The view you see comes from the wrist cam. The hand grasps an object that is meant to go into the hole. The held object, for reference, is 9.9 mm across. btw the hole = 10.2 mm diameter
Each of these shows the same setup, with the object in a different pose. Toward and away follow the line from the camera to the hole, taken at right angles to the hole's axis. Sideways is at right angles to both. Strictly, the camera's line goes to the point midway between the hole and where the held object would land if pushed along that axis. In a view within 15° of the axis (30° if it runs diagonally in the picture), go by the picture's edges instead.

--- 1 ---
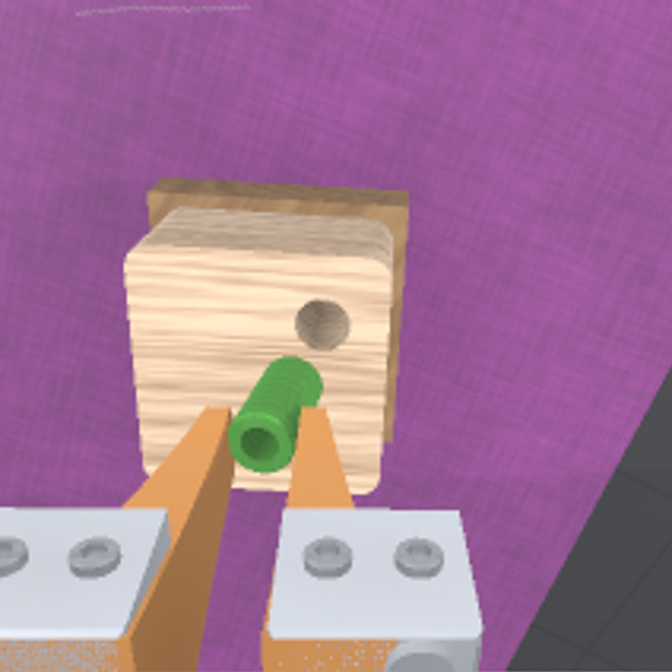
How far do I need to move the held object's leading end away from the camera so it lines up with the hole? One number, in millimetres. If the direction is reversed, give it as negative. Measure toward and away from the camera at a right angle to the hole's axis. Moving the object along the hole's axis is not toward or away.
-3
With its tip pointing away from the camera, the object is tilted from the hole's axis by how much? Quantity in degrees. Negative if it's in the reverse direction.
-2
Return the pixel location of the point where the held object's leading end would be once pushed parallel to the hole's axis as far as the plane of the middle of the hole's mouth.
(305, 337)

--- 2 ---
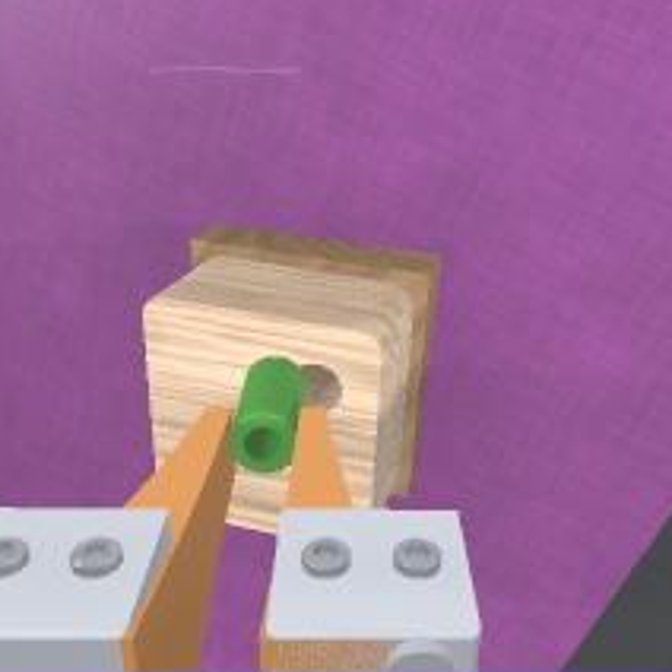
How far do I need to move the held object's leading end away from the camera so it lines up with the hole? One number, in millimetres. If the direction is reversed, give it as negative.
+8
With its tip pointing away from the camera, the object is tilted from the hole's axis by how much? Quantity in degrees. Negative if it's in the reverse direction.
+10
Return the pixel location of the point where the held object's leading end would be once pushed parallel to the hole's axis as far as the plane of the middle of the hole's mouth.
(313, 339)

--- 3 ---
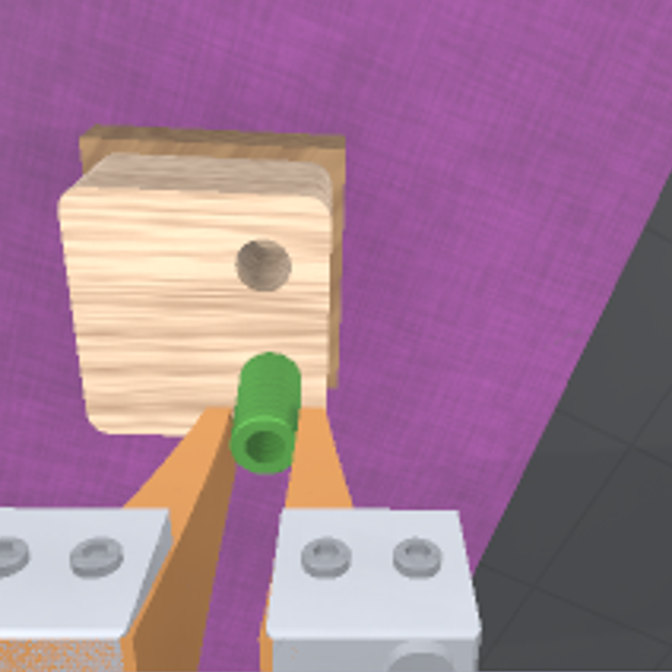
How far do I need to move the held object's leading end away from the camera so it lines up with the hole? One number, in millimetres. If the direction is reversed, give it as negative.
-9
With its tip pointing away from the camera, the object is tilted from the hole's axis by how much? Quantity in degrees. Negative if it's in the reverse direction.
-2
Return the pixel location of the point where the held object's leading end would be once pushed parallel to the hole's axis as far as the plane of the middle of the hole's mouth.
(279, 317)

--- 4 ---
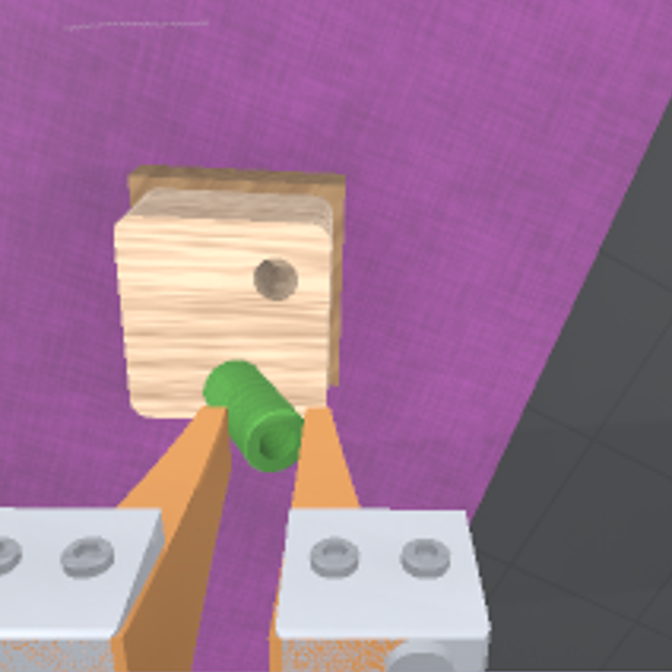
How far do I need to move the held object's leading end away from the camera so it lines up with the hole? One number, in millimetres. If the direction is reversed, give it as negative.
+1
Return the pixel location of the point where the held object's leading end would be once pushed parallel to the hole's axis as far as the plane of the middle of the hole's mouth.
(267, 272)

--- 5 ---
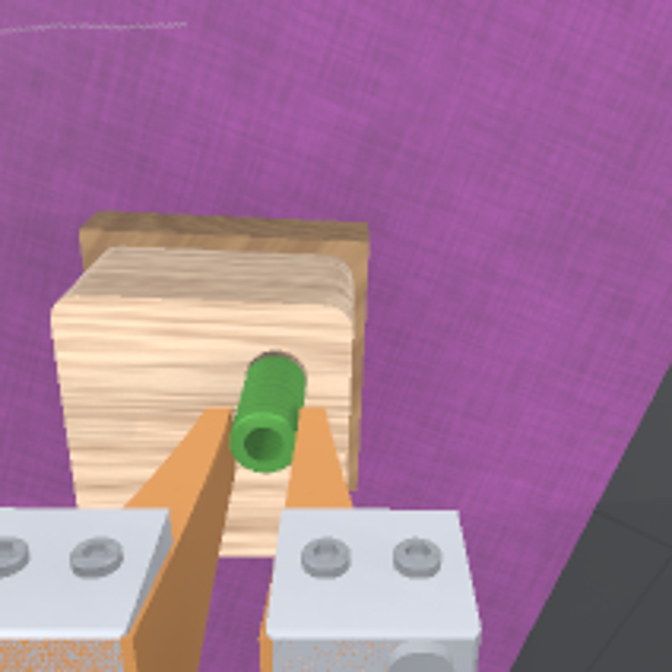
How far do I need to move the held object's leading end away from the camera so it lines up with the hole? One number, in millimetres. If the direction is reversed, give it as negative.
0
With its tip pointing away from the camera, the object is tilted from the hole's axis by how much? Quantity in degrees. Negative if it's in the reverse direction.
0
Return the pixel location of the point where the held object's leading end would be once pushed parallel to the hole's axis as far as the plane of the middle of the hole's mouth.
(276, 378)

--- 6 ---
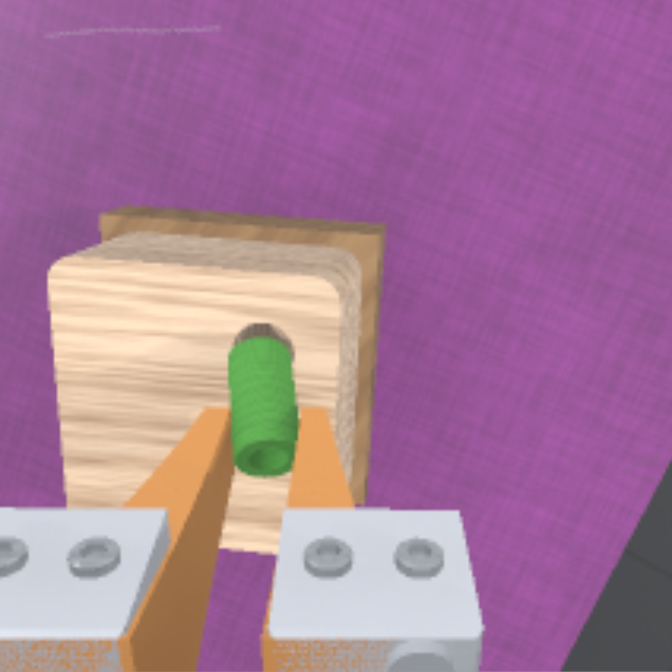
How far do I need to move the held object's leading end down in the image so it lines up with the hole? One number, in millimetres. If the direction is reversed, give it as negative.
0
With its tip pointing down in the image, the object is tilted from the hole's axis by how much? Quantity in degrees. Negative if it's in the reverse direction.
-30
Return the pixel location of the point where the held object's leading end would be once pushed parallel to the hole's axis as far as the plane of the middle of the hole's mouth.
(264, 353)

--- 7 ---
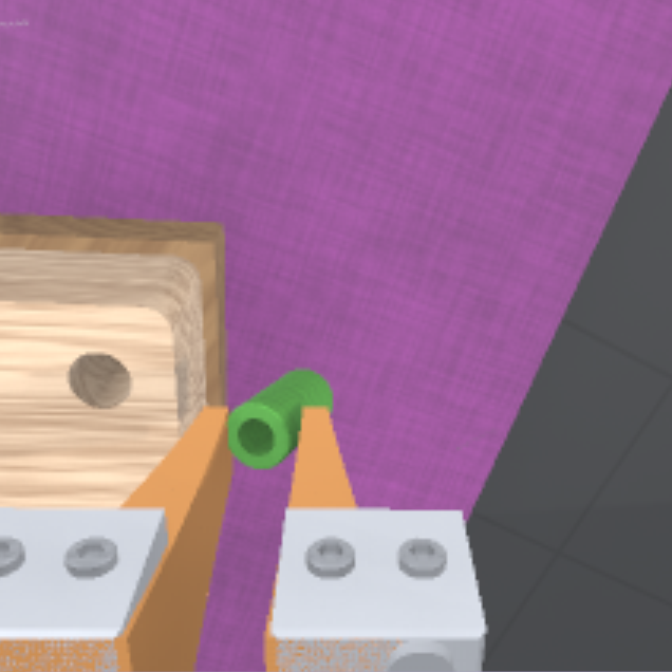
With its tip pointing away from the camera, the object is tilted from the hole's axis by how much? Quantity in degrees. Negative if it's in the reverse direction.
+2
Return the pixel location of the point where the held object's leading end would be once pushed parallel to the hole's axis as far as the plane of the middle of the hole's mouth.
(305, 393)

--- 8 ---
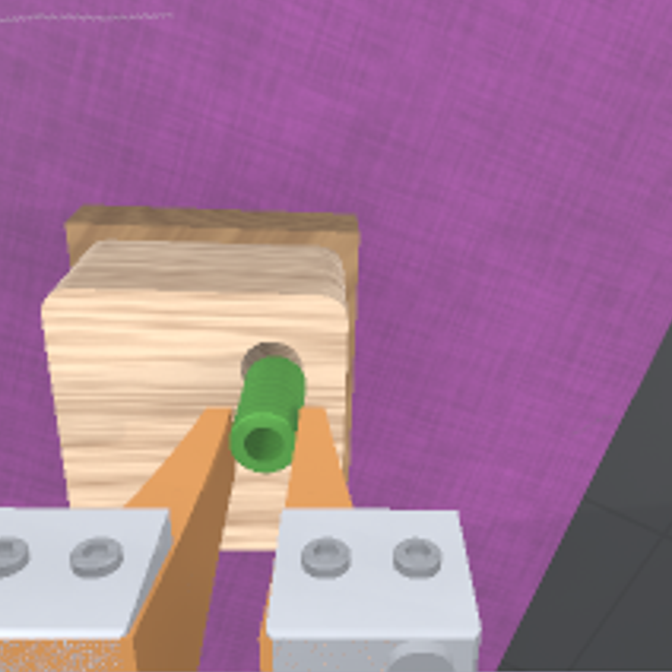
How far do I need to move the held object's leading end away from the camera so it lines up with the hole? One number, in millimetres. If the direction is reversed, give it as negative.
-1
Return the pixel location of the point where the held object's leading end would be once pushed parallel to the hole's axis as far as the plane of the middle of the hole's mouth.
(276, 378)
